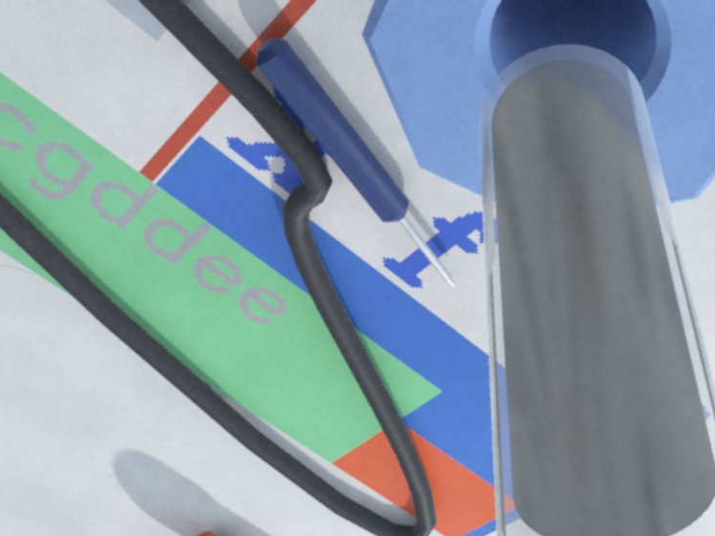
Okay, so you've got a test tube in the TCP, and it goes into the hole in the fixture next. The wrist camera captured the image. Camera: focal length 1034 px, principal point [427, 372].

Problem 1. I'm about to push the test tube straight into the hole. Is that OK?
Not yet. Swing the test tube's rear end 7.4° left, pivoting on its leading end. Then push it straight in.
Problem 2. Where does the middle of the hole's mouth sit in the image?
[571, 50]
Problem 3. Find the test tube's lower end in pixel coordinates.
[560, 116]
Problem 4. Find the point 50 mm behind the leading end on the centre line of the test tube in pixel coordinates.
[600, 395]
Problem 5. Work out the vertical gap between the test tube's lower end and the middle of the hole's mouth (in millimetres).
17.4 mm
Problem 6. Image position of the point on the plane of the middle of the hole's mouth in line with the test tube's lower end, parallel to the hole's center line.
[566, 49]
